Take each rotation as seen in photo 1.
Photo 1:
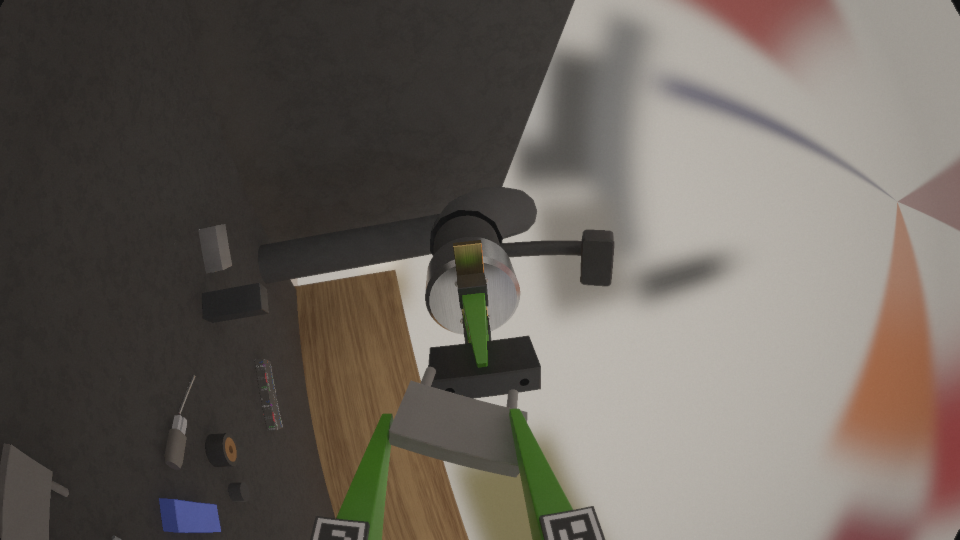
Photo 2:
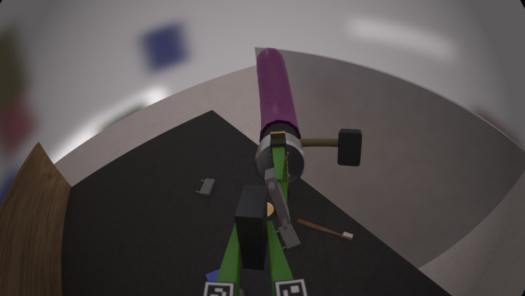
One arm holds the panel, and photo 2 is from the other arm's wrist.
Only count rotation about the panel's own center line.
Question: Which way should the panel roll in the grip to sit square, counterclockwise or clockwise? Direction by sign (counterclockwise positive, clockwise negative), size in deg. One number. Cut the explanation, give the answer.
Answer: 13.3
